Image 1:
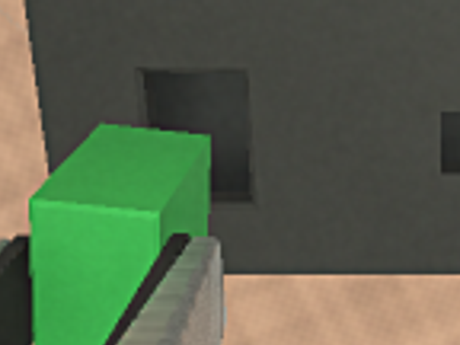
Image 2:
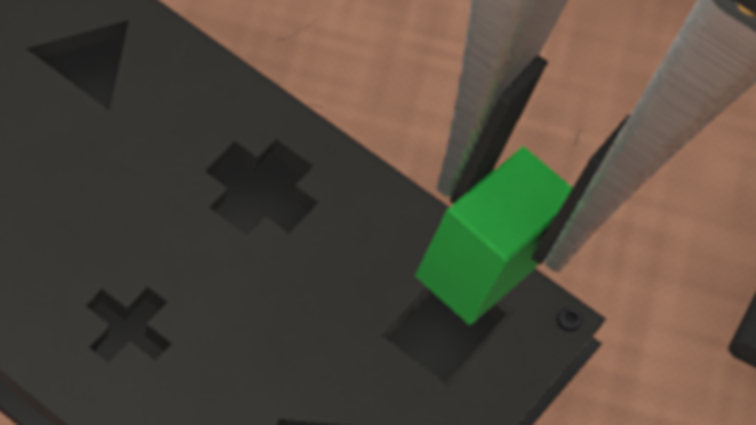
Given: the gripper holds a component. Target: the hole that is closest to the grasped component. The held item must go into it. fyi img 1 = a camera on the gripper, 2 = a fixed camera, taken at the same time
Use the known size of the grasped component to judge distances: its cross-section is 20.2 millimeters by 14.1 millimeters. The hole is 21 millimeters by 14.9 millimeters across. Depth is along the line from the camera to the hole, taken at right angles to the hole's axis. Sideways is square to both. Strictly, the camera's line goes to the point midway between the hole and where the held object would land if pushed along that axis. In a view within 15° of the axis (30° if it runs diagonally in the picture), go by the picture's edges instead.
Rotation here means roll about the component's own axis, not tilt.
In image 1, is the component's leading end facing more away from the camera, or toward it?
Away
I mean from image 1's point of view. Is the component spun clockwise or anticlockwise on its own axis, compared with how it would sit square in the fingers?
Clockwise
